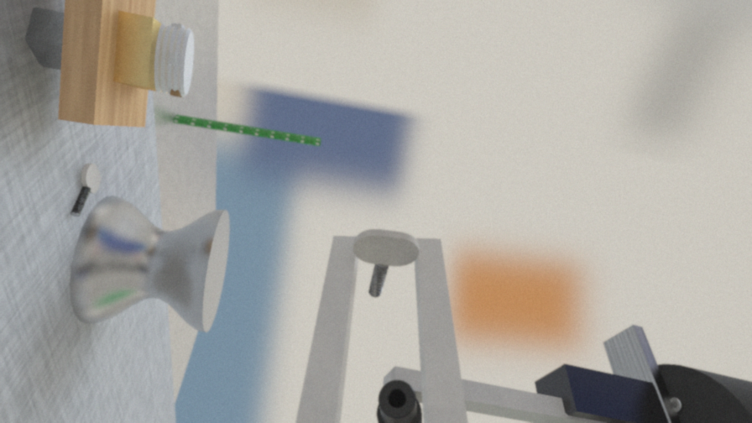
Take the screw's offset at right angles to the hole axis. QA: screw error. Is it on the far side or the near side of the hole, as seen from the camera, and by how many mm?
Far side, 25.2 mm
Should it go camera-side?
Yes.
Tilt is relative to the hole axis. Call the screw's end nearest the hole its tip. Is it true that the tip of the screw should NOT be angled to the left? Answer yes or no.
yes
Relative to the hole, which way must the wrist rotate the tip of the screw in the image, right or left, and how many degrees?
Right, 13 degrees
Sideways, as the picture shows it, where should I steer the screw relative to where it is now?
Further right
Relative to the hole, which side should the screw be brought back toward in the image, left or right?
Right
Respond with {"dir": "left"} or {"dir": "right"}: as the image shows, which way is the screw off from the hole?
{"dir": "left"}
